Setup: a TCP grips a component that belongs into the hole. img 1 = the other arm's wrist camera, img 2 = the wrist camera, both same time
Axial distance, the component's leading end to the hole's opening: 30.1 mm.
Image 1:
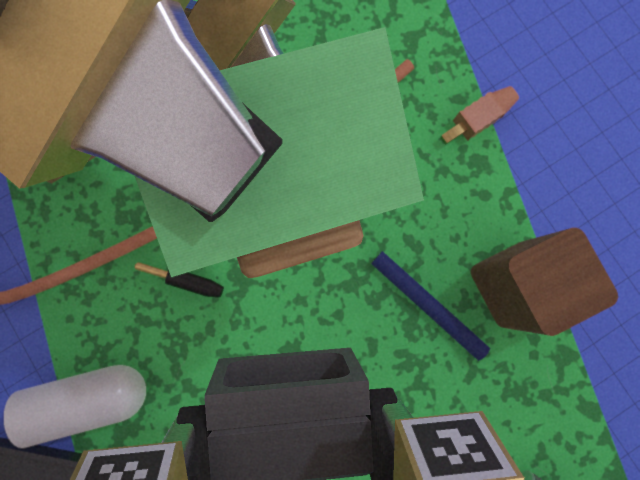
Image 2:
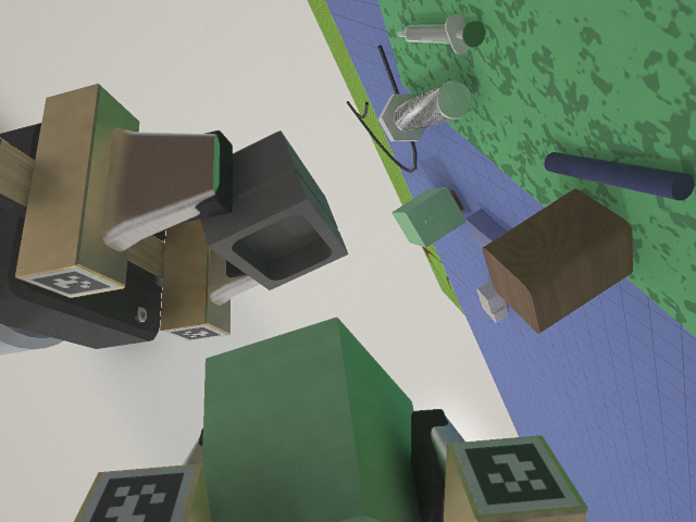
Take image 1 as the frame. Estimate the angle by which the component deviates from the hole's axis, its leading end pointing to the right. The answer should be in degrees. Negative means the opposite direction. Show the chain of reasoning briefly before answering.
Leading end at (301, 253)
30 mm back along its center line: (267, 136)
If it were straight, that would be at (294, 134)
The difference has a component of 26.7 px to the left
At about 4.09 px/mm, that's 26.7 / 4.09 = 6.5 mm
Its back end leans asin(6.5 / 30) = 13° that way, so its leading end points to the right
Final answer: 13
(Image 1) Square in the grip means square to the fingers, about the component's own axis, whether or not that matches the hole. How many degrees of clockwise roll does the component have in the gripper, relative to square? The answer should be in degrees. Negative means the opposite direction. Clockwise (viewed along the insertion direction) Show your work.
Across its leading end, its midline runs from (246, 270) to (355, 236)
Square in the fingers, that would run from (249, 263) to (356, 241)
So it's rolled about 22° anticlockwise
Final answer: -22
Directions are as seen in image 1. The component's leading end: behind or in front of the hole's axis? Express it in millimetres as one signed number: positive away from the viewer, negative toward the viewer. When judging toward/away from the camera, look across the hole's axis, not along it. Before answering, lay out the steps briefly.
Image 1: leading end at (301, 253), hole at (286, 368)
Image 2: leading end at (320, 356), hole at (285, 250)
Let g be the gap along the axis, d the offset away from image 1's camera, and s the offset to the right in image 1
s ≈ 5.7 mm
In image 1 it looks 28.0 mm out along the axis: 0.95 g + 0.32 d - 0.01 s = 28.0
In image 2 it looks -0.4 mm across the axis (right is positive): 0.98 d + 0.21 s = -0.4
Solving: g = 30.1 mm, d = -1.6 mm
Final answer: -1.6
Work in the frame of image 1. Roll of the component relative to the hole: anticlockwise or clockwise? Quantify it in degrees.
anticlockwise, 3°
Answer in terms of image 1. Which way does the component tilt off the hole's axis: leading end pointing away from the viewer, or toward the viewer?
away
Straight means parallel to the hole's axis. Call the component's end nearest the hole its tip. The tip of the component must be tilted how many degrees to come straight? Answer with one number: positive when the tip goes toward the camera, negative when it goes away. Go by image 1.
+9°
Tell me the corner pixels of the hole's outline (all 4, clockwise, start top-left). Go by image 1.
(229, 361), (341, 351), (352, 376), (220, 388)
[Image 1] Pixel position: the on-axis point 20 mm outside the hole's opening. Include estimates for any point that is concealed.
(281, 292)
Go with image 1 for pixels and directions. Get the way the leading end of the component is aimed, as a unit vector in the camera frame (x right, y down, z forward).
[0.26, 0.94, 0.23]
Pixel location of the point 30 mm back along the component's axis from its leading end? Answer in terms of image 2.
(333, 475)
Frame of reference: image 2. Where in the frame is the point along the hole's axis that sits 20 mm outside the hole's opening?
(307, 314)
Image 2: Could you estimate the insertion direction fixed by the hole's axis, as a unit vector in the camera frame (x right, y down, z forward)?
[-0.34, -0.84, 0.42]
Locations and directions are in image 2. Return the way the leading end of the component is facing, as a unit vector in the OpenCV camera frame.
[-0.13, -0.80, 0.59]
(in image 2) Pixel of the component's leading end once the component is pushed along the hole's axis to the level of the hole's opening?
(287, 260)
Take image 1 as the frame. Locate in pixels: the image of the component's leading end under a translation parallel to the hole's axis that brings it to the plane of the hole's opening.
(308, 368)
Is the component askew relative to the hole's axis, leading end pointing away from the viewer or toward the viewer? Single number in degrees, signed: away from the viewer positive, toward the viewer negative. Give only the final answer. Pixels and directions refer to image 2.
11
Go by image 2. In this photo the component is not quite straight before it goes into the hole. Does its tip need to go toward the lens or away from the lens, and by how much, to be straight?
Toward the lens, 11°
